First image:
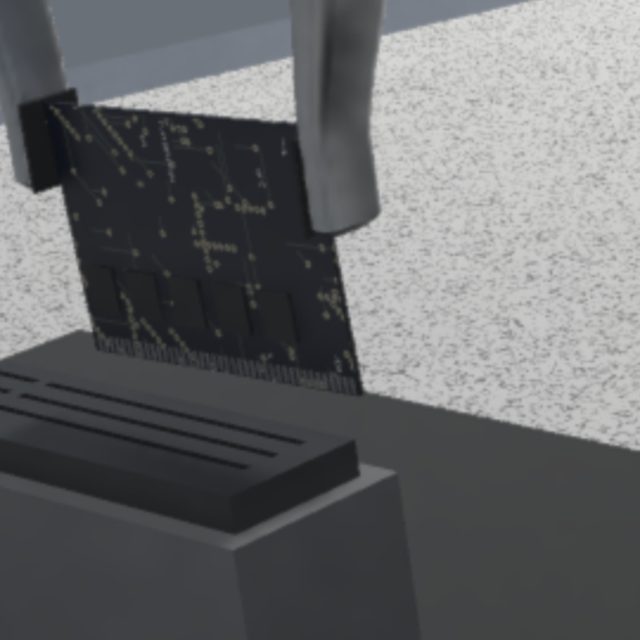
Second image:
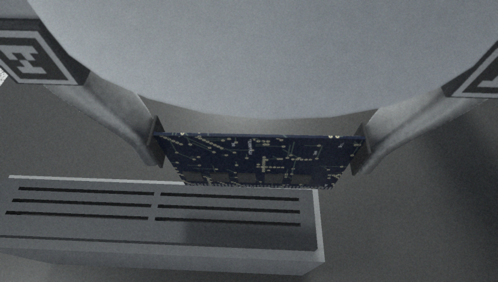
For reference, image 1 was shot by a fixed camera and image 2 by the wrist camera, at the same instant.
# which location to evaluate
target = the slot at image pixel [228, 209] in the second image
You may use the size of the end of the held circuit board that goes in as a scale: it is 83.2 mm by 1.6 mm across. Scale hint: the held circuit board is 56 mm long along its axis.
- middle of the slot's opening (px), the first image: [142, 423]
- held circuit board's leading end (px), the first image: [224, 371]
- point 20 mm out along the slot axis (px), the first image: [127, 333]
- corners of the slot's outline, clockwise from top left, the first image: [20, 397], [28, 394], [275, 452], [267, 456]
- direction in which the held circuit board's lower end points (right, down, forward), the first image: [0.15, 0.94, 0.31]
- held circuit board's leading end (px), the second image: [257, 186]
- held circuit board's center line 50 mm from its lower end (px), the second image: [257, 143]
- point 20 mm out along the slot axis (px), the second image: [226, 197]
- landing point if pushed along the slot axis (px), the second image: [257, 192]
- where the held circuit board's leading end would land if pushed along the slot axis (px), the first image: [232, 419]

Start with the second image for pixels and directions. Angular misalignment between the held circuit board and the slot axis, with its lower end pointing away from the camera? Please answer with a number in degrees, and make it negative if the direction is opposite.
2

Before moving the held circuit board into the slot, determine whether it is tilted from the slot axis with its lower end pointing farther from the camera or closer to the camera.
farther

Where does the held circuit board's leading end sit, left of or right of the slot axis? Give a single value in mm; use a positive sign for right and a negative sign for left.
18

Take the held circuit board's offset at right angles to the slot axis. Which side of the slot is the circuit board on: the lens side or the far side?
the far side

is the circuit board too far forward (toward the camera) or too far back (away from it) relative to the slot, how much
too far back, 9 mm

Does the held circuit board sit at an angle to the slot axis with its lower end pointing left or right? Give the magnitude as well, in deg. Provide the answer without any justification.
right, 2 degrees

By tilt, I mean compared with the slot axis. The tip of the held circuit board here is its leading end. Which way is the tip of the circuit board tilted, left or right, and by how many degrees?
Right, 2 degrees
